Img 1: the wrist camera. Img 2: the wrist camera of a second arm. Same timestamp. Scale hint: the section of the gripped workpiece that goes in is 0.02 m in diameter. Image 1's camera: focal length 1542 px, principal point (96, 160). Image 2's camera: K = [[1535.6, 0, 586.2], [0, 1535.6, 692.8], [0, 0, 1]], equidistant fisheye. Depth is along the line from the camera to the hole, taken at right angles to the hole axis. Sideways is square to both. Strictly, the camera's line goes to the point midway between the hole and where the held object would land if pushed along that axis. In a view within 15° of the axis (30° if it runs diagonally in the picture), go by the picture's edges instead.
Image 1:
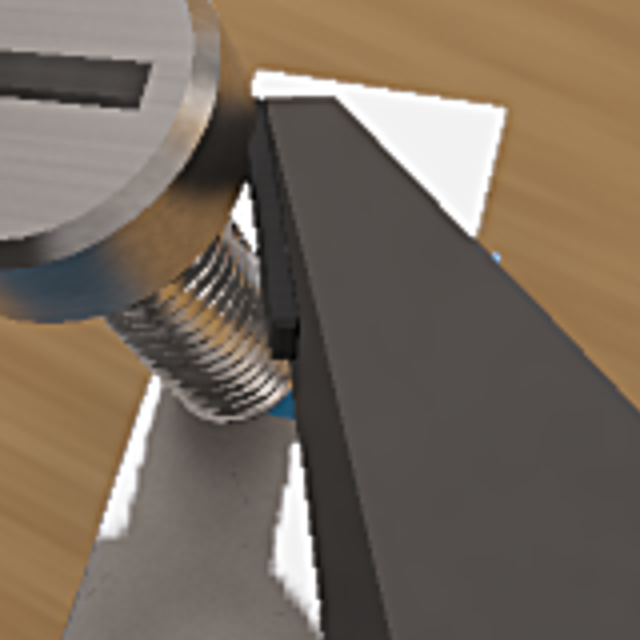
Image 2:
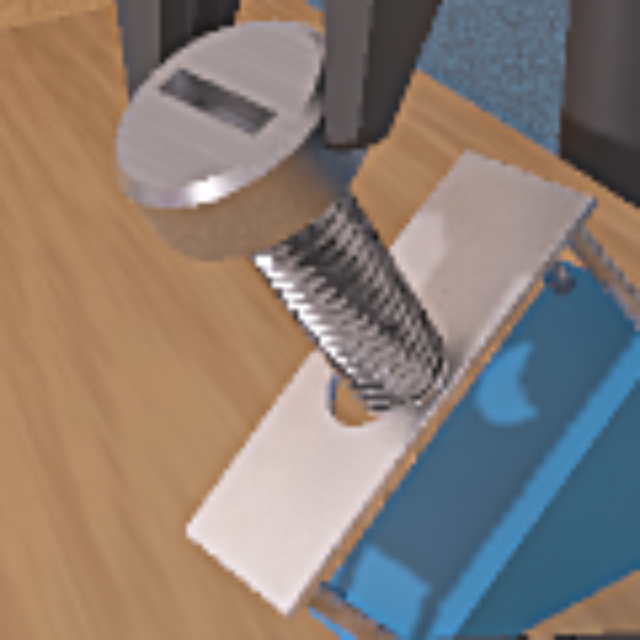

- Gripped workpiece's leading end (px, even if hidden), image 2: (401, 372)
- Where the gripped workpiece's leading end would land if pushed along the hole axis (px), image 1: (235, 360)
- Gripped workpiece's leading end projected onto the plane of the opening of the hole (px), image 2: (407, 377)
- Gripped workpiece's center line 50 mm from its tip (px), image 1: (106, 188)
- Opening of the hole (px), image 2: (370, 378)
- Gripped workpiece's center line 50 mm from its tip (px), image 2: (283, 200)

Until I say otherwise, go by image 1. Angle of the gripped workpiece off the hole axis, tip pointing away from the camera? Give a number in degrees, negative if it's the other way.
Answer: 4.5

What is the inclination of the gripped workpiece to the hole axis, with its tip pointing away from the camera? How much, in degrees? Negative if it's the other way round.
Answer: 4.5

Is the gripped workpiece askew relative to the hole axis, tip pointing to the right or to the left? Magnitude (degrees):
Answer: Right, 10.3°

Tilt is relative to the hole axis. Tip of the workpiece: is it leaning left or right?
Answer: Right.
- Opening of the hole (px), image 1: (300, 349)
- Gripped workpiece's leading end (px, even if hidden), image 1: (234, 354)
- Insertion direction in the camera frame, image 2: [0.46, 0.34, 0.82]
